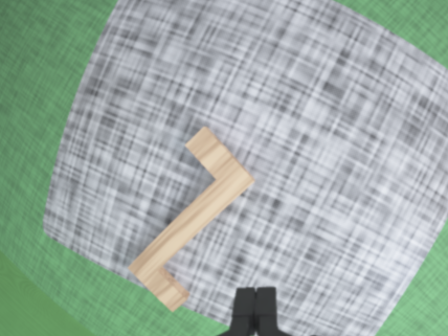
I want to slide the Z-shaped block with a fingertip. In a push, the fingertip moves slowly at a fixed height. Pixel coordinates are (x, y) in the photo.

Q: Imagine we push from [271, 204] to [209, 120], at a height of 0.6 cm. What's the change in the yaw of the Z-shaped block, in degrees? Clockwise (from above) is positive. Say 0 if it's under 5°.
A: -29
